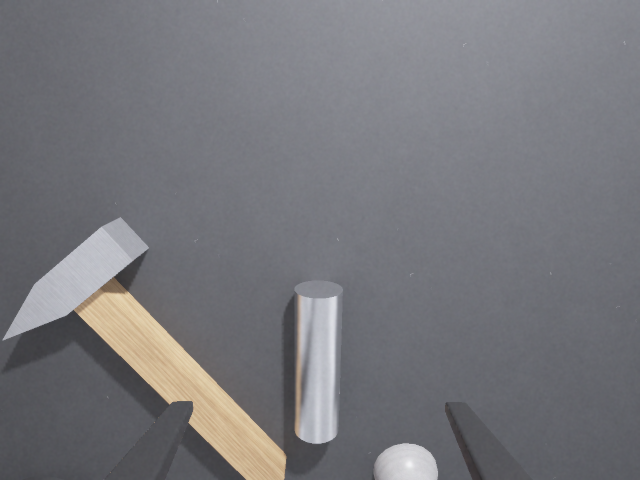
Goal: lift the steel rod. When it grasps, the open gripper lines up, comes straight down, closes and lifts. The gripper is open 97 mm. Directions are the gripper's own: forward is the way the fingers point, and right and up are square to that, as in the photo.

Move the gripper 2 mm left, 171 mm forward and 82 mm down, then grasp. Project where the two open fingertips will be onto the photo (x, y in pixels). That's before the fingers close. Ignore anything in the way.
[256, 360] and [377, 361]

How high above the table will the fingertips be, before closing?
13 mm

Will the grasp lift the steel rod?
Yes.

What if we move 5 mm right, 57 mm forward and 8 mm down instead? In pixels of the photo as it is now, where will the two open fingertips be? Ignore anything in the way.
[234, 349] and [423, 350]

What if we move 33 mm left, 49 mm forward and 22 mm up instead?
[149, 301] and [352, 301]

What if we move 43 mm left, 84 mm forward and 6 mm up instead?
[156, 302] and [329, 303]

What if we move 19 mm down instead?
[196, 447] and [441, 448]
